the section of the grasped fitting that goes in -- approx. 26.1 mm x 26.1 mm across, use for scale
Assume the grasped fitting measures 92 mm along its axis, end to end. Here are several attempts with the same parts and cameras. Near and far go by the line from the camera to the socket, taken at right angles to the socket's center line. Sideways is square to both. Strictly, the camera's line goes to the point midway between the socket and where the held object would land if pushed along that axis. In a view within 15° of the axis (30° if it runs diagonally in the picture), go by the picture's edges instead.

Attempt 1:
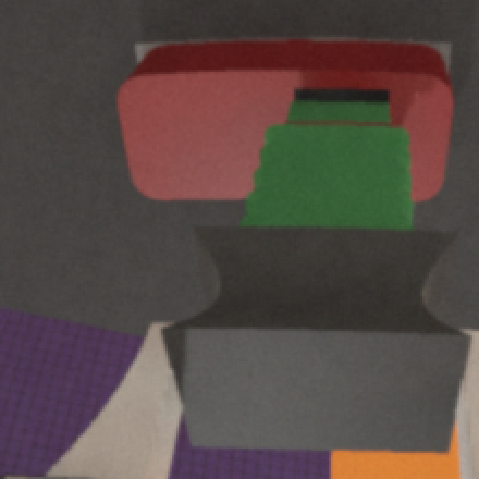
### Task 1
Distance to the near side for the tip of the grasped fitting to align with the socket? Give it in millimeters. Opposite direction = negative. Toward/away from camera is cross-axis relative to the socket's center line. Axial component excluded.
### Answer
0
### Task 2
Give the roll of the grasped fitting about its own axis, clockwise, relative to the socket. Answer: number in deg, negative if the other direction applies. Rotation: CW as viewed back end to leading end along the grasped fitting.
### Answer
0
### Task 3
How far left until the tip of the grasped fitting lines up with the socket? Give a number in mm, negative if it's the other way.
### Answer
0
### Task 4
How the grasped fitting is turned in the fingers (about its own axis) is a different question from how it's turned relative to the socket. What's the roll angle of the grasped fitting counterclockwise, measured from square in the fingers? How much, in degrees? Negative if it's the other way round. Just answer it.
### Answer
0
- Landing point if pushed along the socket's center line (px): [341, 129]

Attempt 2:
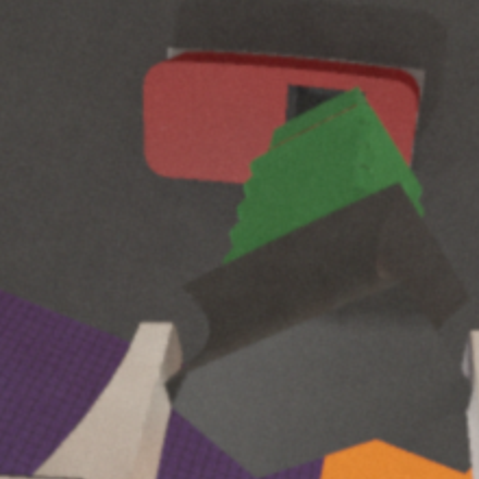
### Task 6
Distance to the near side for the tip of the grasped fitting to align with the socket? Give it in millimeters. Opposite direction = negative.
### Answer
-11
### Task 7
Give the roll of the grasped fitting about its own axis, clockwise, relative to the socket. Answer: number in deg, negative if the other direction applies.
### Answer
-35
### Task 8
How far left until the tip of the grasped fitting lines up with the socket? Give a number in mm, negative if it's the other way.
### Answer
7
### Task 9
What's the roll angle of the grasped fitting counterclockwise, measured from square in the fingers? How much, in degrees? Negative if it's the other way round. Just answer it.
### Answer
31
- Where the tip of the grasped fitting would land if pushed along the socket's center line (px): [358, 107]

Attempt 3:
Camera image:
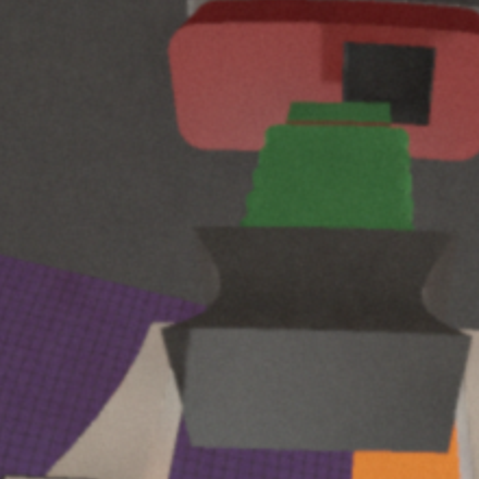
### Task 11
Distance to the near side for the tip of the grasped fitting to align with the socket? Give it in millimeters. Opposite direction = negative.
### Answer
11
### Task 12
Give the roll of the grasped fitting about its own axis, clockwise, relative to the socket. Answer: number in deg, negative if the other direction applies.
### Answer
0
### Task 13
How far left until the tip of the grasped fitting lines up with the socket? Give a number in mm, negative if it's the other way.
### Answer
-11
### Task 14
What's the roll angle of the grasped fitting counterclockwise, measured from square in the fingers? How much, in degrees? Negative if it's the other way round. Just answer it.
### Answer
0
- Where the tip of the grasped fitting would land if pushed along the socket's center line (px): [346, 110]

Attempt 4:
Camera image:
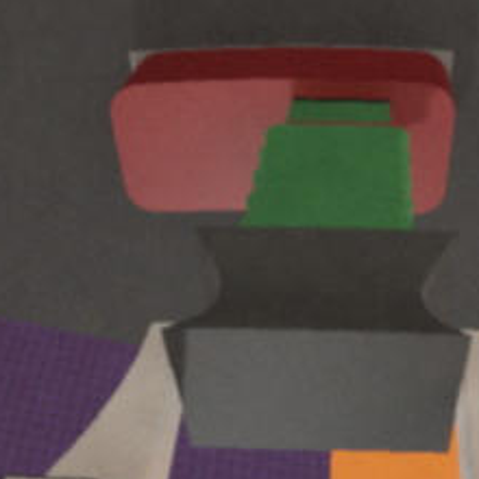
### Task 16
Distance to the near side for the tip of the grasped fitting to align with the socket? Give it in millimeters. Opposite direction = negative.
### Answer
0
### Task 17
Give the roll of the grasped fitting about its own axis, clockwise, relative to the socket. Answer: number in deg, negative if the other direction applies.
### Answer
0
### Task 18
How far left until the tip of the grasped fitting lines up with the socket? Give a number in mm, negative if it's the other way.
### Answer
0
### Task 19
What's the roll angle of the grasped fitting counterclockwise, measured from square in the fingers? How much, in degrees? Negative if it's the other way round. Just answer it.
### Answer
0
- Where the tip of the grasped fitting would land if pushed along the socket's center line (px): [340, 140]

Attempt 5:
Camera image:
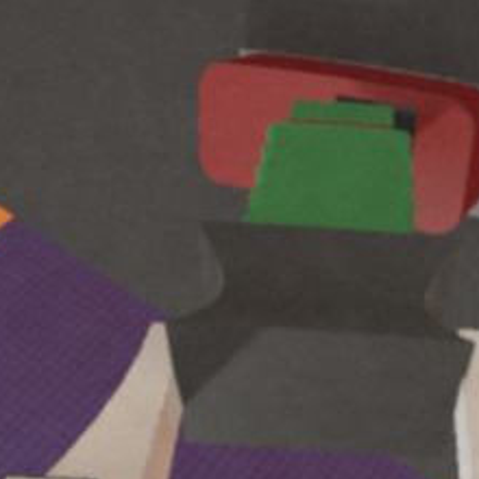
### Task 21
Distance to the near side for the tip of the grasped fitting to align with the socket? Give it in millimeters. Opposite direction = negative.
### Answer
-2
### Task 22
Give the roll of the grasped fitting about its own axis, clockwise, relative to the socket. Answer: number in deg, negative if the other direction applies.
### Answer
3
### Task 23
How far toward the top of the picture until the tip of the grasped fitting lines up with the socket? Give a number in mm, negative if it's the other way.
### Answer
-5
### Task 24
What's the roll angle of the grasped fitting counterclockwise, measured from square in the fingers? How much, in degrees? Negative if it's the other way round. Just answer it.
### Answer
-3
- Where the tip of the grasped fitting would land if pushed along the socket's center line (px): [370, 127]

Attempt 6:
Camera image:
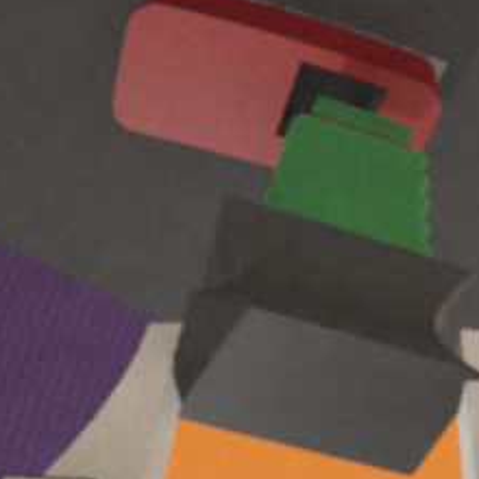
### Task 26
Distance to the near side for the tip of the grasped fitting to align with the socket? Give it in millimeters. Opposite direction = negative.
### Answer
2
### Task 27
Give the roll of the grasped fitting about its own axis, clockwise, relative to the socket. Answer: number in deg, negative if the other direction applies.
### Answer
-1
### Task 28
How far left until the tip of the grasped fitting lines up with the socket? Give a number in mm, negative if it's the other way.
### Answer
6
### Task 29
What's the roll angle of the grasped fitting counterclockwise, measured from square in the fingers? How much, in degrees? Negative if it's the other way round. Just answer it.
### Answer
-18
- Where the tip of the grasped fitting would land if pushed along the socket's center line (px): [351, 119]

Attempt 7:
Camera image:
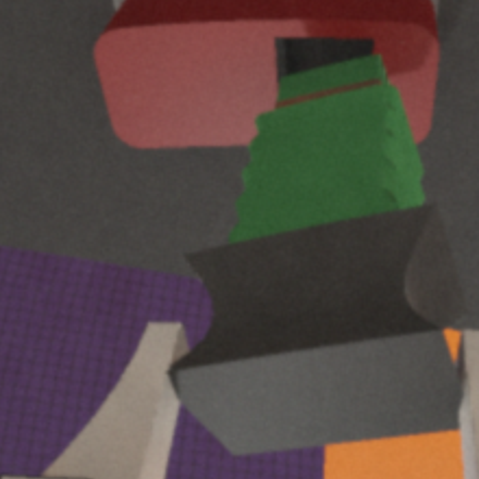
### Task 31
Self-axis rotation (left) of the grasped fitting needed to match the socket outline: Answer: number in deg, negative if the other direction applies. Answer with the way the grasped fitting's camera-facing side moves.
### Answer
-18
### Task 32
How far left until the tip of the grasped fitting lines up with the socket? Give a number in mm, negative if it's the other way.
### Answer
6
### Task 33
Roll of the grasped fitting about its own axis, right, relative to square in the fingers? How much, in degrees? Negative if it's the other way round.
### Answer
-18
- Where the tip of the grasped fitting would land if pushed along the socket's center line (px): [347, 79]

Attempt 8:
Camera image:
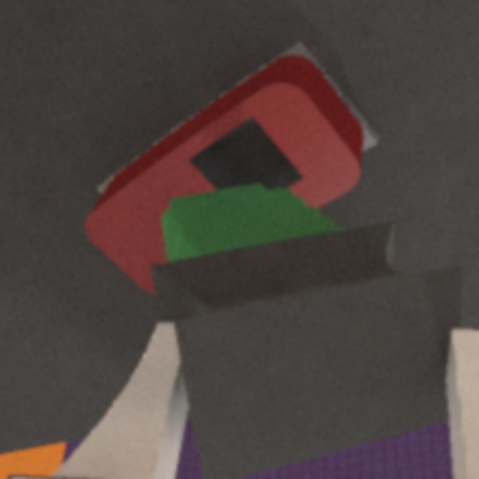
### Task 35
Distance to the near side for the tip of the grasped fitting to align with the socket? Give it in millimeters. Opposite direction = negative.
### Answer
7
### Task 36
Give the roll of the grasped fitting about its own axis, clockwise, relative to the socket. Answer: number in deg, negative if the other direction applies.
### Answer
35
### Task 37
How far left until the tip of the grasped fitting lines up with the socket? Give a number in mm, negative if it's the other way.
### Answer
-1
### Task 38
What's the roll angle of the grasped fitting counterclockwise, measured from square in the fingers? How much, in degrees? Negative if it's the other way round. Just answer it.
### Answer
3
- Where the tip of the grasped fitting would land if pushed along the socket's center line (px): [236, 184]
